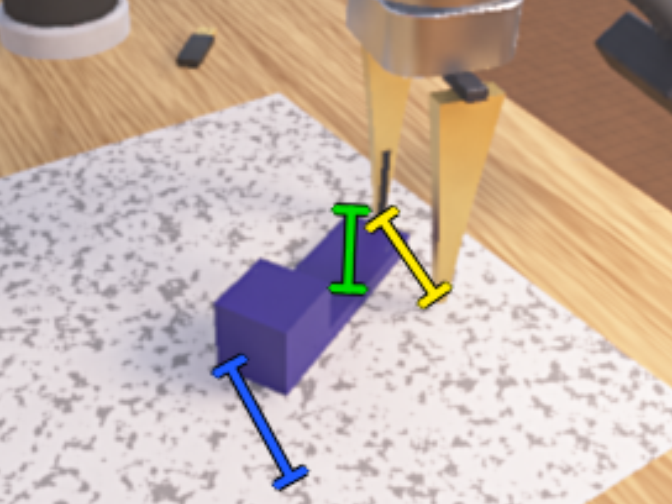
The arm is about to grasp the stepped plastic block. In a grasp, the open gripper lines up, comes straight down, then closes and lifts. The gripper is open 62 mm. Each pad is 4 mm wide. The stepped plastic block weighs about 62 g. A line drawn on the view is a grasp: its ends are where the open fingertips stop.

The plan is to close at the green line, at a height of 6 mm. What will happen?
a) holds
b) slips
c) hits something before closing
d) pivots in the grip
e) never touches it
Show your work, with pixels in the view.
Open fingertips: [347, 288] and [351, 210]
Way in: a finger hits the stepped plastic block at [352, 283].
Answer: c
